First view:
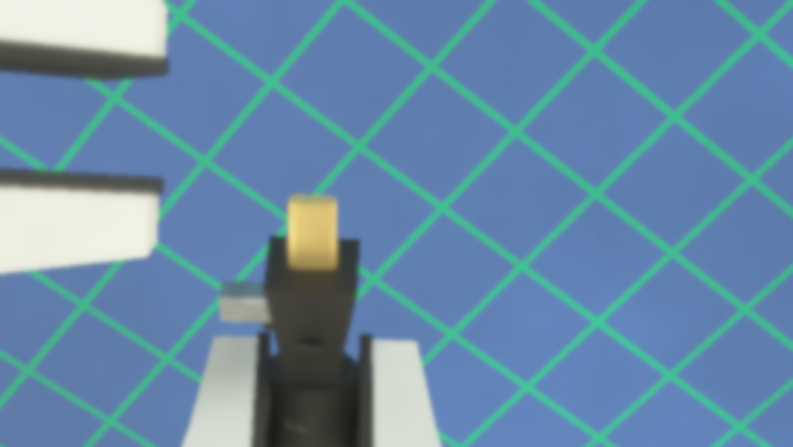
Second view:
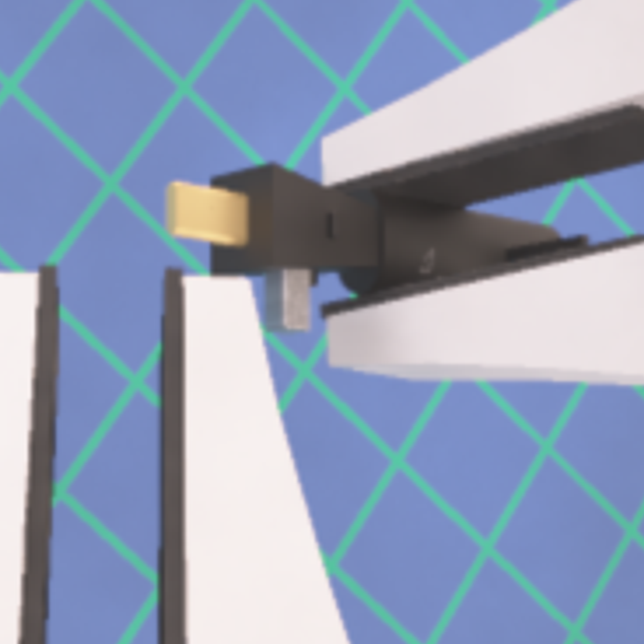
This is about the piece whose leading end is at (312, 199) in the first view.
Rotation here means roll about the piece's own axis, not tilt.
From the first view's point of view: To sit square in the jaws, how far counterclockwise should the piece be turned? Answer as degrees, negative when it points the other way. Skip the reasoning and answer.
2
